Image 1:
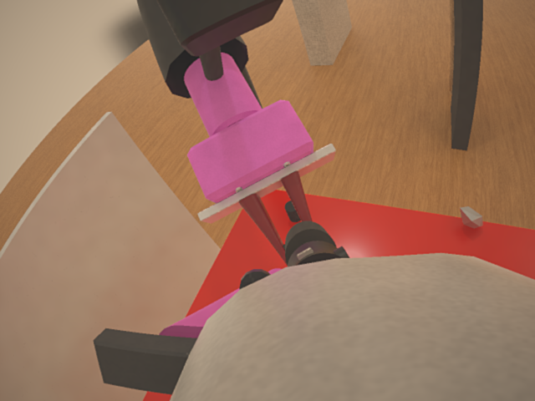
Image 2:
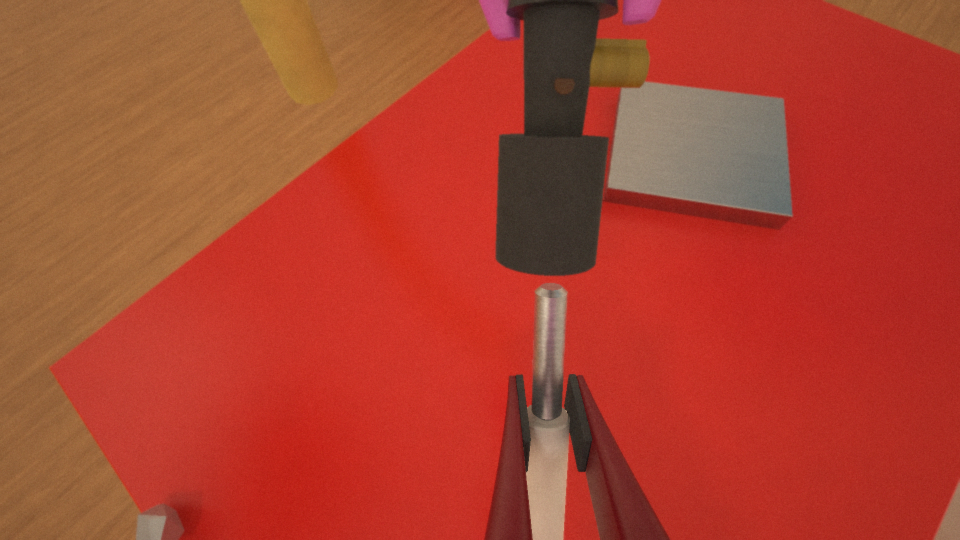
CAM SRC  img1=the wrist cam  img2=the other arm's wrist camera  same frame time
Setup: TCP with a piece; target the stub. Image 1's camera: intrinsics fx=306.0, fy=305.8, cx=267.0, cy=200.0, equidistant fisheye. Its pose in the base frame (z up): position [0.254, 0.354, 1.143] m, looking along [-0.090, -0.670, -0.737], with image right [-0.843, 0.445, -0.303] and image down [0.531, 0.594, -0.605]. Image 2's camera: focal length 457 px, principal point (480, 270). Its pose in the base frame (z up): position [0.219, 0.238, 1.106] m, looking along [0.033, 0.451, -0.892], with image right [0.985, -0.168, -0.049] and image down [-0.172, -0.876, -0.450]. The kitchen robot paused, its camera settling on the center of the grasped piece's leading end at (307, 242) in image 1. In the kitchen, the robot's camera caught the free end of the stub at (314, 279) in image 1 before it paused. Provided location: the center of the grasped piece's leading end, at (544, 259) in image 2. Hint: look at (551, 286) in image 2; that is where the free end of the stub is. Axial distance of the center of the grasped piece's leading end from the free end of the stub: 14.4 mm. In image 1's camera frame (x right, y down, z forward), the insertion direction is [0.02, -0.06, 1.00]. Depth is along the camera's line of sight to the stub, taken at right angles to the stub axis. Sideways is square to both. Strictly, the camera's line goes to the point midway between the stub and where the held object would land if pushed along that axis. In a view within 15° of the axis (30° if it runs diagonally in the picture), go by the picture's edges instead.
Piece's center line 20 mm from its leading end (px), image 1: (310, 252)
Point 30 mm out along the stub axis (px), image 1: (322, 300)
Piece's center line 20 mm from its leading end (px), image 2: (551, 160)
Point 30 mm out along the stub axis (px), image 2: (555, 170)
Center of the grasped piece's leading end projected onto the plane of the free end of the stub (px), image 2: (542, 323)
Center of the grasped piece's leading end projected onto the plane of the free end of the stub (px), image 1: (304, 237)

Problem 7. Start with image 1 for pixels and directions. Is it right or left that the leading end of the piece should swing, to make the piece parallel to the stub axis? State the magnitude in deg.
2° left

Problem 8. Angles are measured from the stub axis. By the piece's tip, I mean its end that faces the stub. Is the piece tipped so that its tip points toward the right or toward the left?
Its tip points toward the right.

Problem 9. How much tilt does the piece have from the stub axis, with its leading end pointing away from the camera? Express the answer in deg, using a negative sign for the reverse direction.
1

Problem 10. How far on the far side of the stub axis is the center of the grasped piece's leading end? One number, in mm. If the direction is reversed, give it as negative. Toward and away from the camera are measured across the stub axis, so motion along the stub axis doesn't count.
-23.2
